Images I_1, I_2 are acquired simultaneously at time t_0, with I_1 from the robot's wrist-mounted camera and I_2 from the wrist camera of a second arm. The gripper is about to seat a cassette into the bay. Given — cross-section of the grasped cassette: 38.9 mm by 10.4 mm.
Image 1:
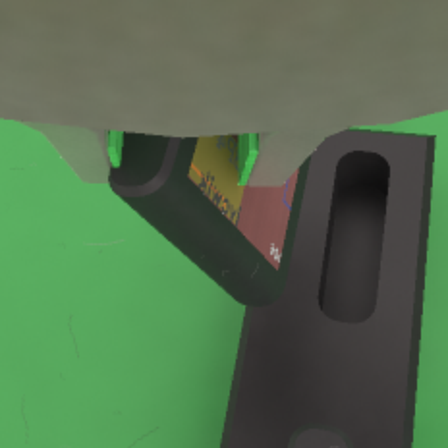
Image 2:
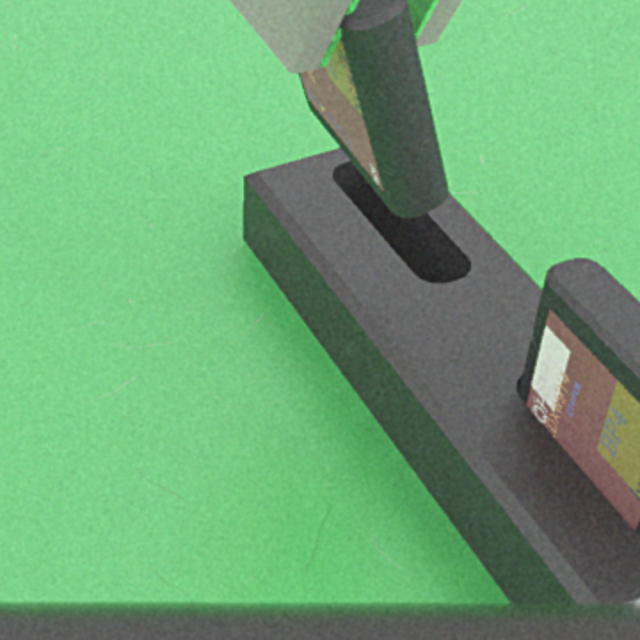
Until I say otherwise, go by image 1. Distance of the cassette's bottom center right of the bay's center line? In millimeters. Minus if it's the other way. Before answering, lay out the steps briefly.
Bottom at (276, 208), bay at (355, 232)
Gap along the axis ≈ 27.3 mm
Pushed straight in, it lands at (286, 264)
Its miss has a component of 70.6 px left
Scale that way ≈ 4.77 px/mm
Offset = 70.6 / 4.77 = 14.8 mm
Final answer: -14.8
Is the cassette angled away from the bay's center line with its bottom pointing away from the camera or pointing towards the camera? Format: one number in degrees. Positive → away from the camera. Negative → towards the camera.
-4
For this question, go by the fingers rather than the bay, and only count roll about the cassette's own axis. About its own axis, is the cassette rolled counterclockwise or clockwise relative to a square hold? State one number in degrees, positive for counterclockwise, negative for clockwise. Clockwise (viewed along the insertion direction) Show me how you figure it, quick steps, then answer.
Across its bottom, its midline runs from (256, 302) to (295, 123)
Square in the fingers, that would run from (282, 301) to (272, 127)
So it's rolled about 15° clockwise
Final answer: -15
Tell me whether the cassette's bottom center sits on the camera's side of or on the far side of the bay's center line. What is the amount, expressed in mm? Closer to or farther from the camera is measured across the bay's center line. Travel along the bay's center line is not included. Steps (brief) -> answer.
Image 1: bottom at (276, 208), bay at (355, 232)
Image 2: bottom at (376, 148), bay at (398, 217)
Let g be the gap along the axis, d the offset away from image 1's camera, and s the offset to the right in image 1
s ≈ -14.8 mm
In image 1 it looks 3.9 mm out along the axis: 0.41 g + 0.91 d + 0.09 s = 3.9
In image 2 it looks 11.5 mm out along the axis: 0.78 g + 0.43 d + 0.46 s = 11.5
Solving: g = 27.0 mm, d = -6.4 mm
Final answer: Camera's side, 6.4 mm
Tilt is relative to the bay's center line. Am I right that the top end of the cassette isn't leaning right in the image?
Yes
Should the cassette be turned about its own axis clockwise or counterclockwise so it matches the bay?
Counterclockwise
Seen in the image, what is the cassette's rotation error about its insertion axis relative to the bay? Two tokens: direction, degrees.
clockwise 2
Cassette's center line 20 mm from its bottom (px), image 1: (230, 153)
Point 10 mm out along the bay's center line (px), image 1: (355, 211)
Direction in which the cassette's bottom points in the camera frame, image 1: [0.48, 0.50, 0.72]
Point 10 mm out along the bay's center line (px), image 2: (403, 177)
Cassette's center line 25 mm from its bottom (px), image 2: (346, 40)
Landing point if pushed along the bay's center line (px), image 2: (363, 265)
